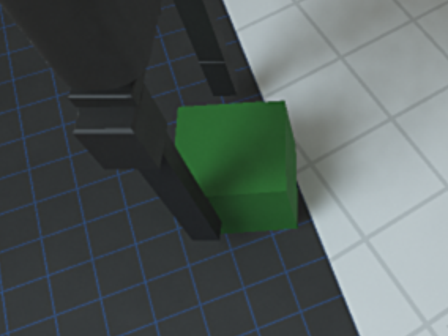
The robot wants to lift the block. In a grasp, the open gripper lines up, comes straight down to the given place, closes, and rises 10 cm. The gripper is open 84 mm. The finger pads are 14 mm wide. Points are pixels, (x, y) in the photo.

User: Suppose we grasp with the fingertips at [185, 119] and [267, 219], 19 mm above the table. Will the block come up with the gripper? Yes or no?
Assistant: No
